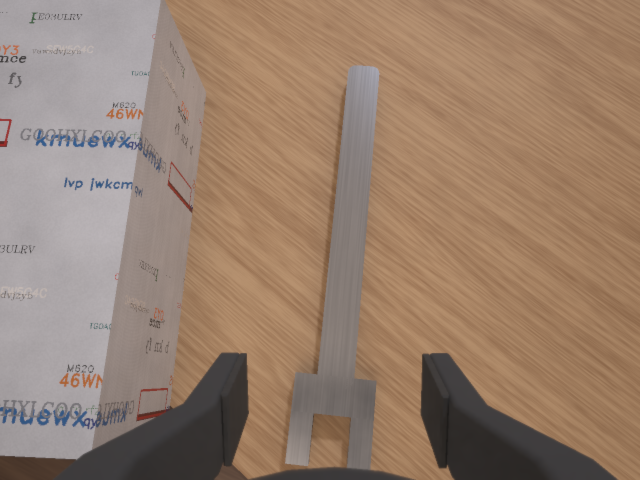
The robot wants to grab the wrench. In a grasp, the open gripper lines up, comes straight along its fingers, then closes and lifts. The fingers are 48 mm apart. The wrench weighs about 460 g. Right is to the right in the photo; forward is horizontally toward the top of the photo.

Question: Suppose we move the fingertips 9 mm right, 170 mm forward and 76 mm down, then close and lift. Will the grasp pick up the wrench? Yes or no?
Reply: No

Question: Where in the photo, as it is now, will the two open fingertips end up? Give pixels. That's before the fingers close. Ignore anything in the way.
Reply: (303, 41) and (395, 39)

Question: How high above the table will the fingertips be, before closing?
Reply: 60 mm

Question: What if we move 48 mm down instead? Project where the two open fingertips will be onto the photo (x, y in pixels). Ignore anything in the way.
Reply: (269, 382) and (399, 382)

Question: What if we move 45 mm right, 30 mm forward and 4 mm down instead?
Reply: (402, 279) and (563, 279)
